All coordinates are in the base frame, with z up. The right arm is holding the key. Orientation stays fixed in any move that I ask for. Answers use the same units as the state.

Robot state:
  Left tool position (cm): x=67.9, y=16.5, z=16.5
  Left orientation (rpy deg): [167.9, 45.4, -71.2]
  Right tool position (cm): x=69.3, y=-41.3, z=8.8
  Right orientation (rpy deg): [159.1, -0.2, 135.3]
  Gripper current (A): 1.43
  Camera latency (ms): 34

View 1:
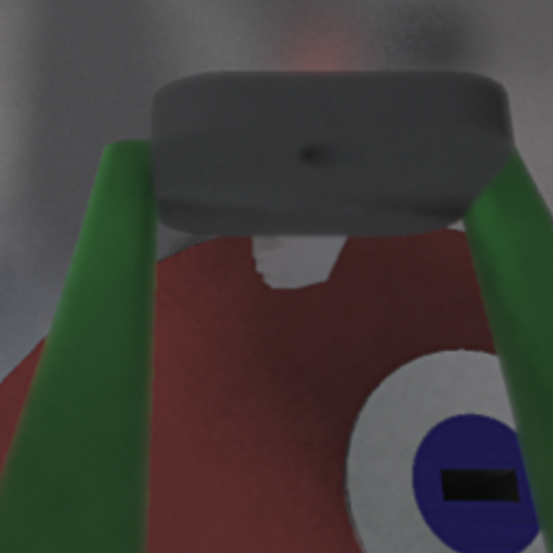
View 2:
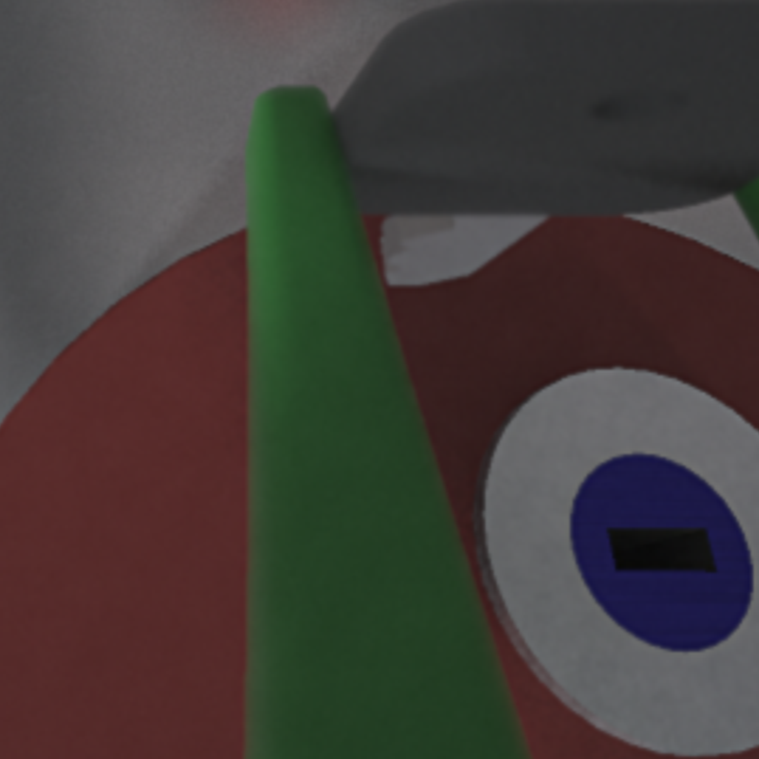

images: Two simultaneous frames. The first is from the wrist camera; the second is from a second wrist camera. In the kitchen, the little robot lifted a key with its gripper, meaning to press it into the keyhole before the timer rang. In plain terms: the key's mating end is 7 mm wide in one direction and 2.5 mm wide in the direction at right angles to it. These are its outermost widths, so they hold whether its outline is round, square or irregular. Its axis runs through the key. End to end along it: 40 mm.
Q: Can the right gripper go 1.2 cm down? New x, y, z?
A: x=69.3, y=-41.3, z=7.6
